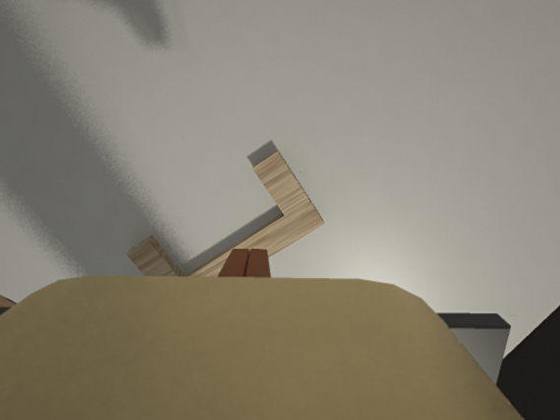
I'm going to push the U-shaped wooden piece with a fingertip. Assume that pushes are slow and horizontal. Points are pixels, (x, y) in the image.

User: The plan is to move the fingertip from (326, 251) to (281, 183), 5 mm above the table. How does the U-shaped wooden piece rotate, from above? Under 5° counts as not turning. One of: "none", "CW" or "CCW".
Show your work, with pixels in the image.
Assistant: In the image, it goes mostly up.
The center of mass is at (231, 245).
The push's line passes right of the center of mass.
Pushing up, right of the center of mass, turns it counterclockwise.
Answer: CCW
